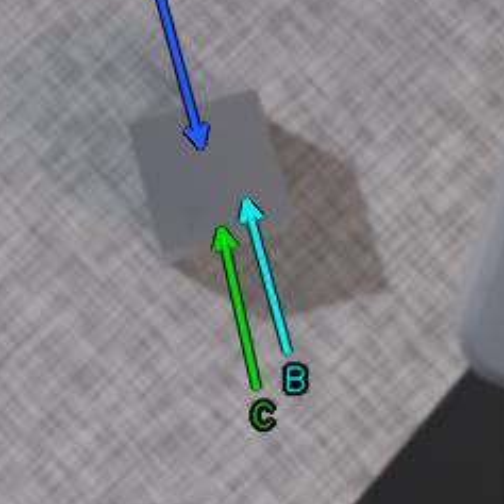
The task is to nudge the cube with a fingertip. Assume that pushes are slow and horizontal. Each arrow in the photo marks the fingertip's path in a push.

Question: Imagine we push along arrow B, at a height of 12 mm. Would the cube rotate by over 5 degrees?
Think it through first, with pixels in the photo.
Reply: The push goes from [287, 351] to [246, 202].
In the photo, it goes mostly up.
The center of mass is at [209, 179].
The push's line passes right of the center of mass.
Pushing up, right of the center of mass, turns it counterclockwise.
Answer: Yes
